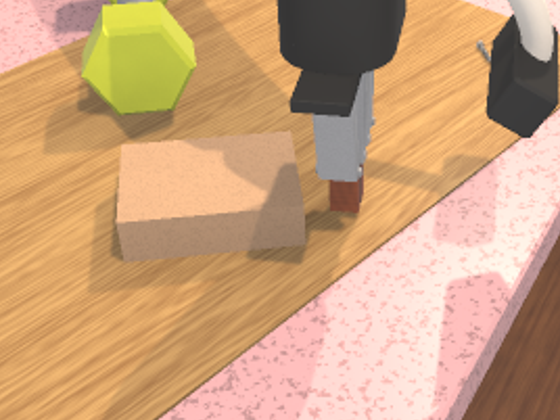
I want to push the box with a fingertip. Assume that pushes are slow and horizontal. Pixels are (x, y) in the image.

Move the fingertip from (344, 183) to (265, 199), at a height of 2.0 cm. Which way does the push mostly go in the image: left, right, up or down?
left

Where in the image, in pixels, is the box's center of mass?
(211, 193)

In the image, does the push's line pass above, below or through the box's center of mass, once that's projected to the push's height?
Below it

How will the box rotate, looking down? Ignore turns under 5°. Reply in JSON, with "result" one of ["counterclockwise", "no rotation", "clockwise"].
{"result": "clockwise"}
